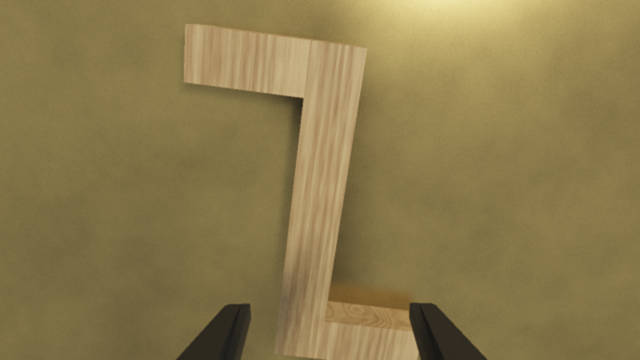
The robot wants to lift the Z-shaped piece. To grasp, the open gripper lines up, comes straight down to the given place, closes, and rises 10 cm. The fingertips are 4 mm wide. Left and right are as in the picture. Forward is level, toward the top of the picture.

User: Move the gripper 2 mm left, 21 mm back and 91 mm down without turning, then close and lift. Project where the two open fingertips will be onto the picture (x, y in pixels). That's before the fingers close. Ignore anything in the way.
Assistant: (280, 227) and (365, 226)

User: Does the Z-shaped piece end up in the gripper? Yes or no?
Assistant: No

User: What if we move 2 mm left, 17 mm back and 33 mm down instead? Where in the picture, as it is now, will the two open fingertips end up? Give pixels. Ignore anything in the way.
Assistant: (263, 291) and (381, 291)
